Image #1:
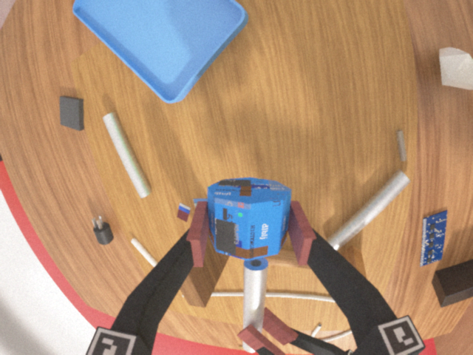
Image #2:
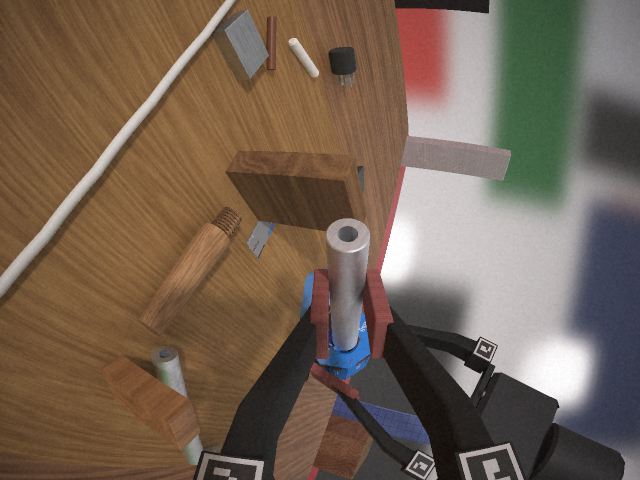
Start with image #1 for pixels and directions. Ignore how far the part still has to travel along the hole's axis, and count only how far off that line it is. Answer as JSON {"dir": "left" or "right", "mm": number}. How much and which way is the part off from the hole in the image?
{"dir": "right", "mm": 4.1}
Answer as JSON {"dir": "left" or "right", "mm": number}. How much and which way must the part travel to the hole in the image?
{"dir": "left", "mm": 4.1}
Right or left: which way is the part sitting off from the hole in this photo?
right
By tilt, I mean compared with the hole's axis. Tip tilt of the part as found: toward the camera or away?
As found, the tip is tilted 2° toward the camera.
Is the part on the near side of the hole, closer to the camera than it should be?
Yes
